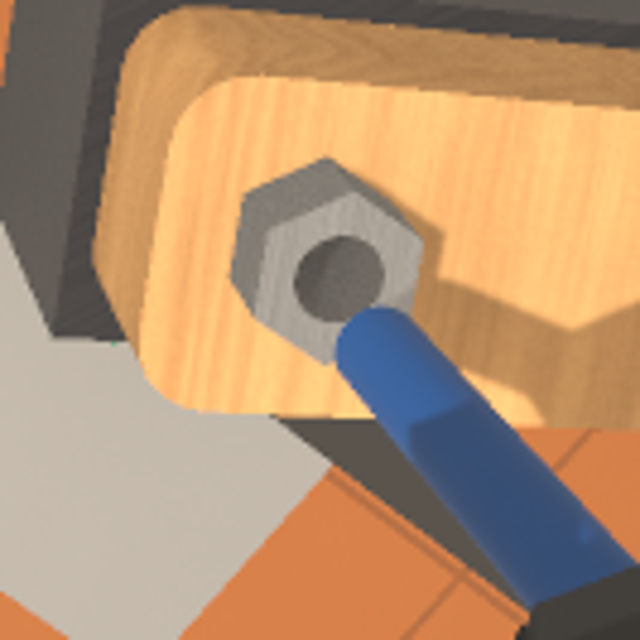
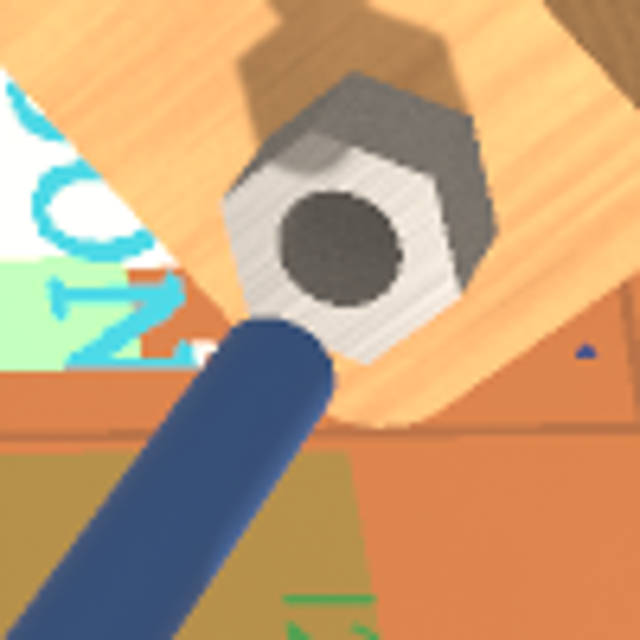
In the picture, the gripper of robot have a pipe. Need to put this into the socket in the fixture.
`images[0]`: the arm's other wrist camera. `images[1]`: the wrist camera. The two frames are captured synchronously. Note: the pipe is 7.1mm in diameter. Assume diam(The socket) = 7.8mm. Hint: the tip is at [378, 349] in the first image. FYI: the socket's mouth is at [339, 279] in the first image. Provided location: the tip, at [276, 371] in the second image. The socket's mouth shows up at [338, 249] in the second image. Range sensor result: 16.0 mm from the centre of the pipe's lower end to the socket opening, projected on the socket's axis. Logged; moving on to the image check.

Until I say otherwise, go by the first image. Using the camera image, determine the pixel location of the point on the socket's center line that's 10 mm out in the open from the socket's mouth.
[369, 321]

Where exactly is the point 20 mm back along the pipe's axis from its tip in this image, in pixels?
[450, 433]

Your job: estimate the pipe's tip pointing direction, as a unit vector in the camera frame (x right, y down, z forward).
[-0.38, -0.20, 0.90]

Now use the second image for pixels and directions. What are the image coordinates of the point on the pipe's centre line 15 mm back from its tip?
[187, 498]

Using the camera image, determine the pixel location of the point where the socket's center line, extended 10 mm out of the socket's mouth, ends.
[293, 318]

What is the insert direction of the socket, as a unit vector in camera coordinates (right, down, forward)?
[0.41, -0.40, 0.82]

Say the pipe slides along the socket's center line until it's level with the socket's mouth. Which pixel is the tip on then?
[349, 258]

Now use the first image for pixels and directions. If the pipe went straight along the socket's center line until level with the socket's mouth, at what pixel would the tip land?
[329, 280]

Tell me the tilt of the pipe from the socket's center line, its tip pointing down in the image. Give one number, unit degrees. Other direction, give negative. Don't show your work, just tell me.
3

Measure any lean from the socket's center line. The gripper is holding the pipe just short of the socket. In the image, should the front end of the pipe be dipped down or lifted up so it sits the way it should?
up

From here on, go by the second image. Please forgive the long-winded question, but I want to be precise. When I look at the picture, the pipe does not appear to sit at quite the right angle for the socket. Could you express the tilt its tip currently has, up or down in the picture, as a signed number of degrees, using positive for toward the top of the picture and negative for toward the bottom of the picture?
+2°

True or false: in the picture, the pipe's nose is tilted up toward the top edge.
True
